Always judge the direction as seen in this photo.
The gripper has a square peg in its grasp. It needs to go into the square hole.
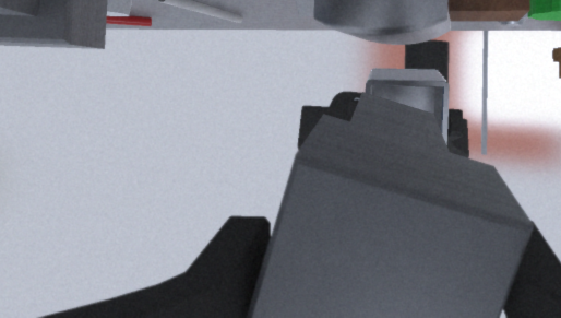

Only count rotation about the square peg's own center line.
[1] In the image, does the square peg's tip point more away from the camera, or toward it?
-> away
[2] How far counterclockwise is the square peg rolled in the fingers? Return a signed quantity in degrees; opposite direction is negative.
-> -16.3
